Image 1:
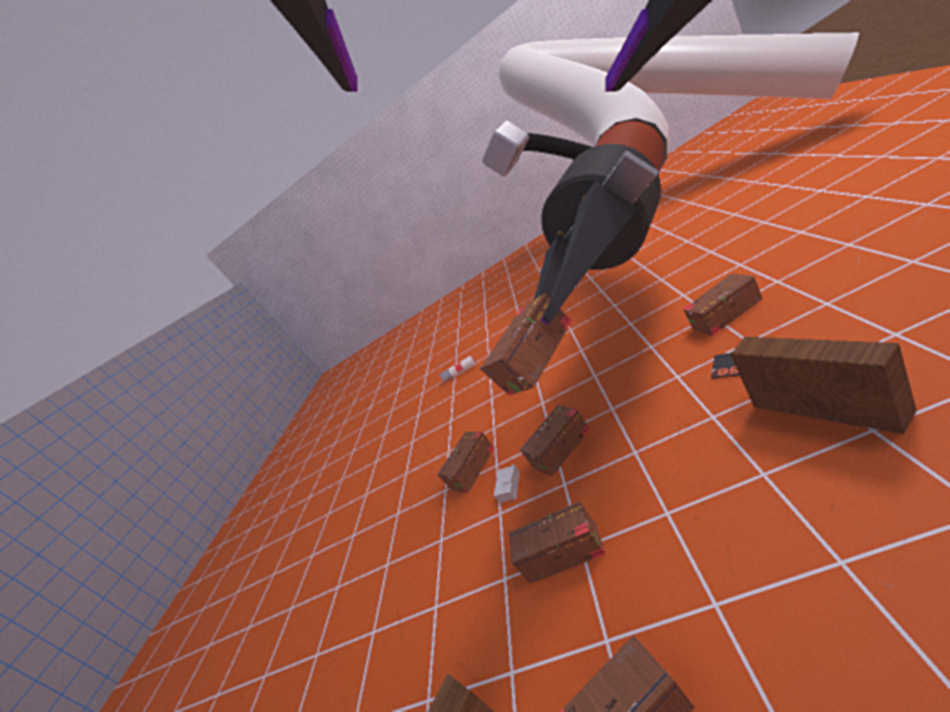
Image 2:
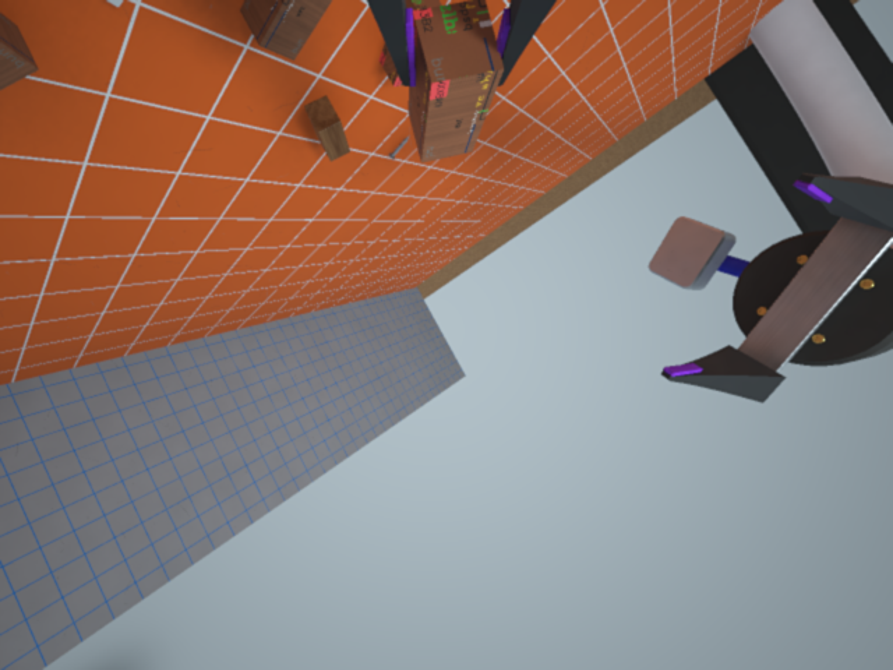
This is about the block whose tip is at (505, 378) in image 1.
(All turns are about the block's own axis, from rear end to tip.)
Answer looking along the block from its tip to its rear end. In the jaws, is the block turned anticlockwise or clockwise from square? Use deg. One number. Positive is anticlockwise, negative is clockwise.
-14.6
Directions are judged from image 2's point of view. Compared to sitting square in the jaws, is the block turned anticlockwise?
yes
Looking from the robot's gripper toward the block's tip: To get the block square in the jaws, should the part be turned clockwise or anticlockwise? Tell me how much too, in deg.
clockwise, 14.6 deg
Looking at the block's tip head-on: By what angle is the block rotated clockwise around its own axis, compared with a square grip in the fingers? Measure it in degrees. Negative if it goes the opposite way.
14.6
